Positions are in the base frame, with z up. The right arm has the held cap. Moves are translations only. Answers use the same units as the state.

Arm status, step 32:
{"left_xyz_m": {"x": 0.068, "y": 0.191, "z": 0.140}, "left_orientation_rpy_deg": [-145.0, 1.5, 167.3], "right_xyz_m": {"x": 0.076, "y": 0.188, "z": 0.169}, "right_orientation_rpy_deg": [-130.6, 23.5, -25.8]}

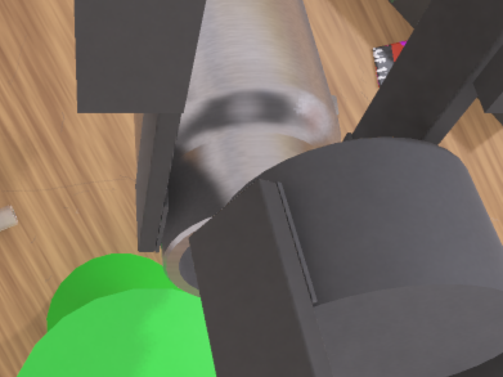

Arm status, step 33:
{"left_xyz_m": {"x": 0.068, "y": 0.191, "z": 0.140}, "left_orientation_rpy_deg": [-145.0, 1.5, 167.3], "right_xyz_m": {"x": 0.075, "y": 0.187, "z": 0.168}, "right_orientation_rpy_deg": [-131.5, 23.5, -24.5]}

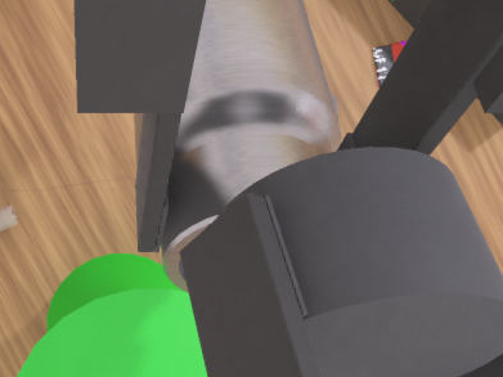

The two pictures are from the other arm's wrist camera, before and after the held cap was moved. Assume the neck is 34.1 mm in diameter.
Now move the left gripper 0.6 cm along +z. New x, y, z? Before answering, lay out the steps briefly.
Now at {"x": 0.068, "y": 0.191, "z": 0.140}
Move by {"x": 0.000, "y": 0.000, "z": 0.006}
x: 0.068 + 0.000 = 0.068
y: 0.191 + 0.000 = 0.191
z: 0.140 + 0.006 = 0.146
Final answer: {"x": 0.068, "y": 0.191, "z": 0.146}

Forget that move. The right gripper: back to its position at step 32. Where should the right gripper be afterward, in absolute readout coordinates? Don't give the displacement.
{"x": 0.076, "y": 0.188, "z": 0.169}

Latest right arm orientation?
[-131.5, 23.5, -24.5]
